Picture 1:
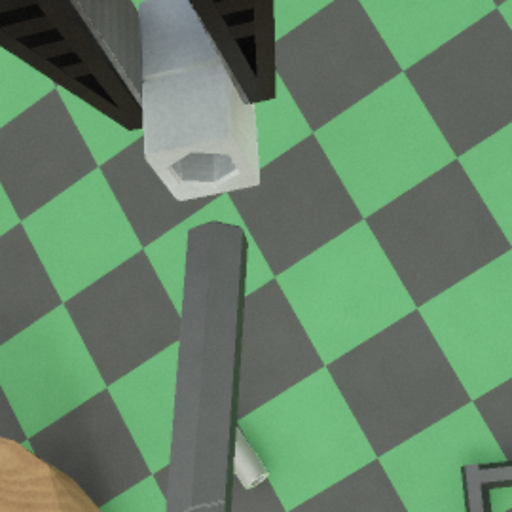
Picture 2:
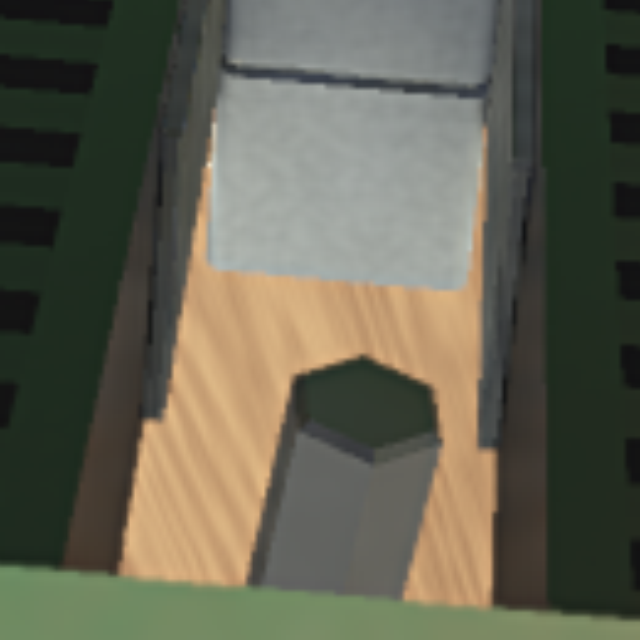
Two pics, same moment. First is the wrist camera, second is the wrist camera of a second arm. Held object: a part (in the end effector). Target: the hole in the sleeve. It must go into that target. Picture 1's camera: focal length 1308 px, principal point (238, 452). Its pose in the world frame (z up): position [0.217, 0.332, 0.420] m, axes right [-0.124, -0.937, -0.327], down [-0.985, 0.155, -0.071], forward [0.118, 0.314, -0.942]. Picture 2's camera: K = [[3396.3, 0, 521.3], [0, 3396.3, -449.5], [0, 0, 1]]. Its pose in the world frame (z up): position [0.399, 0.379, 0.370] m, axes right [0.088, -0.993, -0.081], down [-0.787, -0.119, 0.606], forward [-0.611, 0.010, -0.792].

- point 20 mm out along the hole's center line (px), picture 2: (313, 508)
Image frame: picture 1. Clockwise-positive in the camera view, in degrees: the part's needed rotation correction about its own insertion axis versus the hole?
-7.3°
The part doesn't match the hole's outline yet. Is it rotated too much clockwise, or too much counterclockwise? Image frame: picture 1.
It's rotated too much clockwise.
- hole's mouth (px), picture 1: (203, 170)
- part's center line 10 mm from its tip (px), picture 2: (330, 560)
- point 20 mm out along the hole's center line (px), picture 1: (211, 308)
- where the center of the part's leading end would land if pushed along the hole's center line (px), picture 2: (387, 223)
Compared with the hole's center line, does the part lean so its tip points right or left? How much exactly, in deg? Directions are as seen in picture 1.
6.8° right
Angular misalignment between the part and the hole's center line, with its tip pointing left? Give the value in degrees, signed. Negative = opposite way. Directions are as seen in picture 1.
-6.8
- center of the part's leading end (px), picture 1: (218, 233)
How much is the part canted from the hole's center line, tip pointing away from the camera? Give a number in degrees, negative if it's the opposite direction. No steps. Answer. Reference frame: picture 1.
0.6
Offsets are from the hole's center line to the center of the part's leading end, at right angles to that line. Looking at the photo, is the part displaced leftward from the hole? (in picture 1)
No
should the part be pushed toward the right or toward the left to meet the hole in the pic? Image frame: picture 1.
toward the left
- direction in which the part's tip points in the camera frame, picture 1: [0.06, -0.95, 0.31]
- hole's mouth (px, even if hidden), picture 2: (344, 189)
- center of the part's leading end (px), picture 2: (369, 401)
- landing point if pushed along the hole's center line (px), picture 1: (214, 159)
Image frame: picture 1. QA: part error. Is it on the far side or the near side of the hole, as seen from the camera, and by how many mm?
Near side, 3 mm
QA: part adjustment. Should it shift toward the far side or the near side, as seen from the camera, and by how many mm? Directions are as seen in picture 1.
Far side, 3 mm
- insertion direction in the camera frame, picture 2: [0.10, -0.89, -0.45]
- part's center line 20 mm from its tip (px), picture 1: (208, 378)
